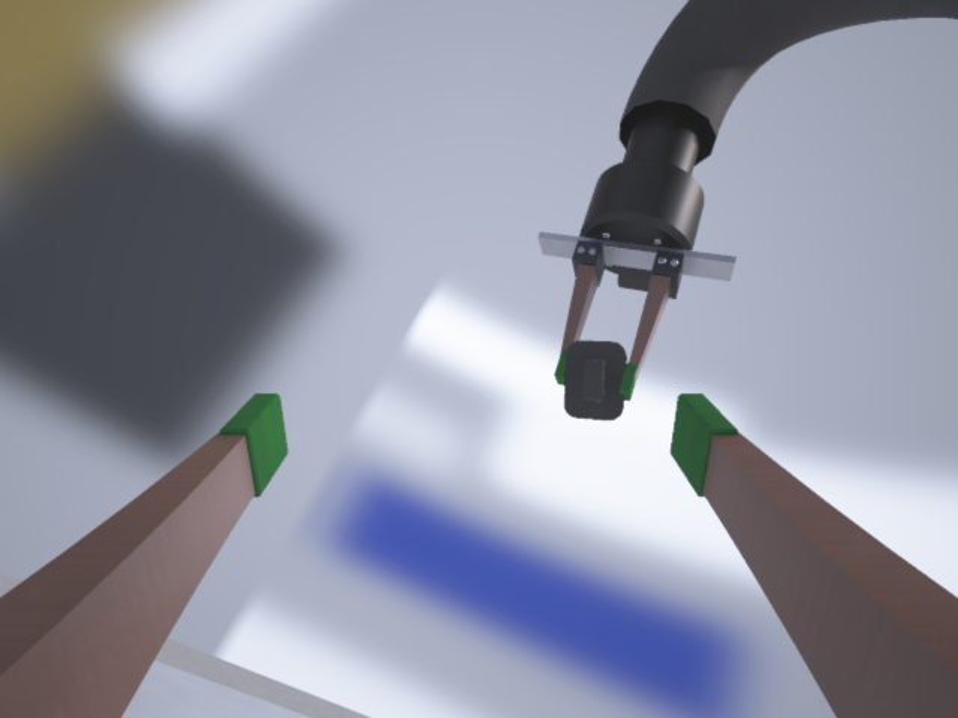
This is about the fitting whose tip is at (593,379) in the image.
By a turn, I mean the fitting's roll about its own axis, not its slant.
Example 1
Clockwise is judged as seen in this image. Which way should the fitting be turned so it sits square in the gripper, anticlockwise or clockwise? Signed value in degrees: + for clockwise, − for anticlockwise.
9
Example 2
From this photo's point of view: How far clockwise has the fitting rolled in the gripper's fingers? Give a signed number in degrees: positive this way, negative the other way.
-9
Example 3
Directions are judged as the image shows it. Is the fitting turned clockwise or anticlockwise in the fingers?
Anticlockwise
